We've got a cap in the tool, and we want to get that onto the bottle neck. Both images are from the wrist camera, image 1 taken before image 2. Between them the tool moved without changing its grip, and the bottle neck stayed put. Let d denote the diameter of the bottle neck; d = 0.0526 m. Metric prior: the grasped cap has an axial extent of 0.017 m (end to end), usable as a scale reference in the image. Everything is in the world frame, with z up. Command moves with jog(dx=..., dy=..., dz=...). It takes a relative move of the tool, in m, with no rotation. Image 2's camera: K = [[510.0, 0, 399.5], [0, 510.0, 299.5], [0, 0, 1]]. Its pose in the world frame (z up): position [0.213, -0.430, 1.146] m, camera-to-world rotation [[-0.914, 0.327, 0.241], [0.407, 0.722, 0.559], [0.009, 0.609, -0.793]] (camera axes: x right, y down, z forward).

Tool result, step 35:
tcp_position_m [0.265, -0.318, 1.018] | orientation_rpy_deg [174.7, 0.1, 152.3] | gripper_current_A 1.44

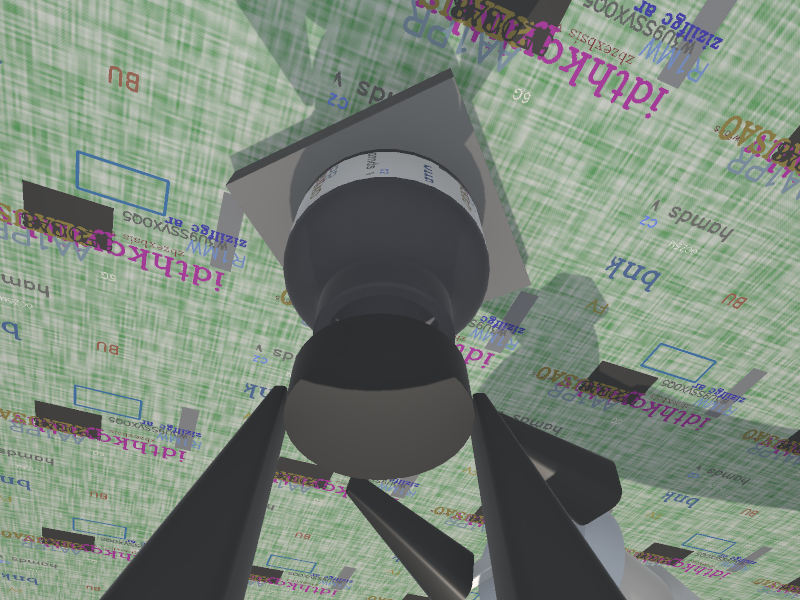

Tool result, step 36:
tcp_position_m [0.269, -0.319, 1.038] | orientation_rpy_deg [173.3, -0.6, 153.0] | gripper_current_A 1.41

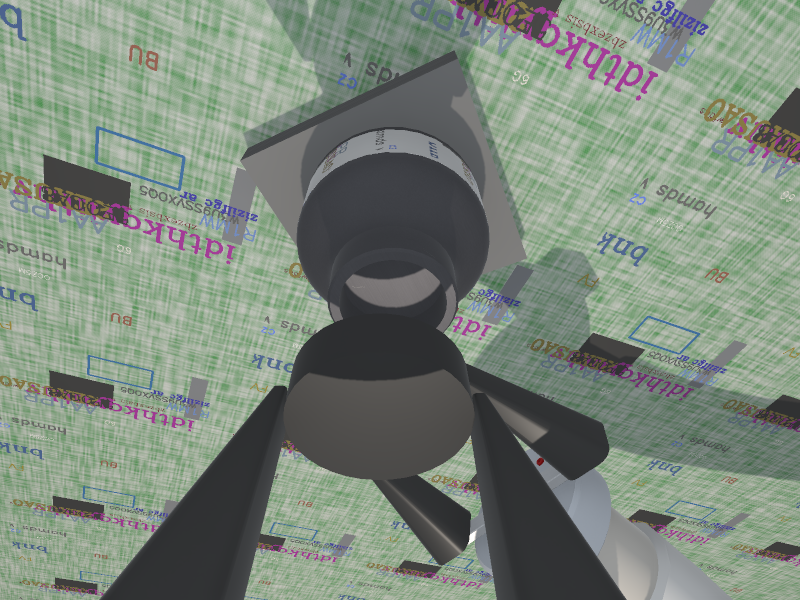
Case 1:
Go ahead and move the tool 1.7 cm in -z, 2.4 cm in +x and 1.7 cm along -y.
jog(dx=0.024, dy=-0.017, dz=-0.017)

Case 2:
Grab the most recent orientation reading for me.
[173.3, -0.6, 153.0]
